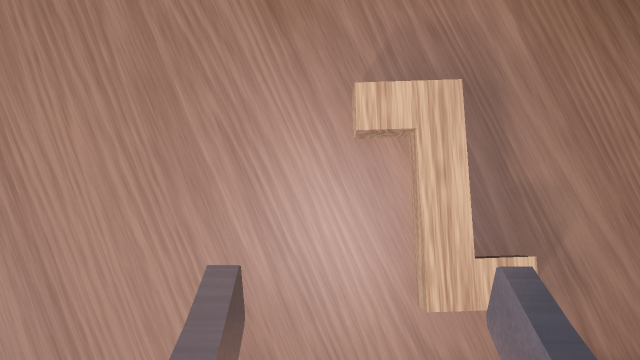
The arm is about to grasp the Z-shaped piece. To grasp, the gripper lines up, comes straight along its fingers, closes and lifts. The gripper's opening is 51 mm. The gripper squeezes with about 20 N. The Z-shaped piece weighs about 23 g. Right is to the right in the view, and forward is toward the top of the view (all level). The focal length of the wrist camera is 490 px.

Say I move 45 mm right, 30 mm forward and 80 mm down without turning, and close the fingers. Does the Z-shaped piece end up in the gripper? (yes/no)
yes

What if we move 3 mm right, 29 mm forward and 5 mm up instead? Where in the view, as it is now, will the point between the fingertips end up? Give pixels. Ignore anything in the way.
[383, 149]

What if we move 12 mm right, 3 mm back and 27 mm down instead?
[402, 290]

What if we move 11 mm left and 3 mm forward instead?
[315, 276]

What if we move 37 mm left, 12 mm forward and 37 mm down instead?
[222, 236]
